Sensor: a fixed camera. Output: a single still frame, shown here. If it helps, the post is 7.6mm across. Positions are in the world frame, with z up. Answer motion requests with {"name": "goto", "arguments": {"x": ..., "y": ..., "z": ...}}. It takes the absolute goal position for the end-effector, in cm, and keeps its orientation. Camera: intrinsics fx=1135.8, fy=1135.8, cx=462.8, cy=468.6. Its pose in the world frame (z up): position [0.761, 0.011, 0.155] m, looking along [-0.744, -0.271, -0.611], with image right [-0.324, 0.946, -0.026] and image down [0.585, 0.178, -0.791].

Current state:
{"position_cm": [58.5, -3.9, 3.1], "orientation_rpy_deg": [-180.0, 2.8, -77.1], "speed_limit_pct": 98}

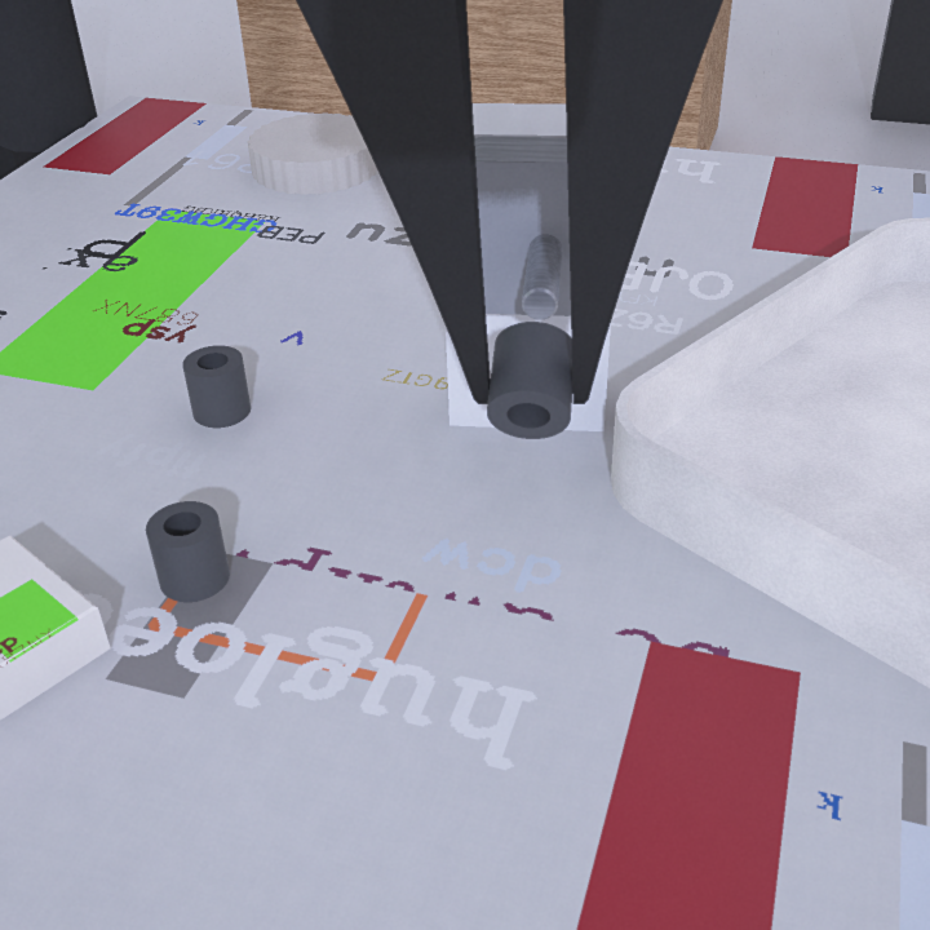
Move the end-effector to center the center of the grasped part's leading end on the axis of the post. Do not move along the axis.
{"name": "goto", "arguments": {"x": 58.5, "y": -3.9, "z": 3.1}}
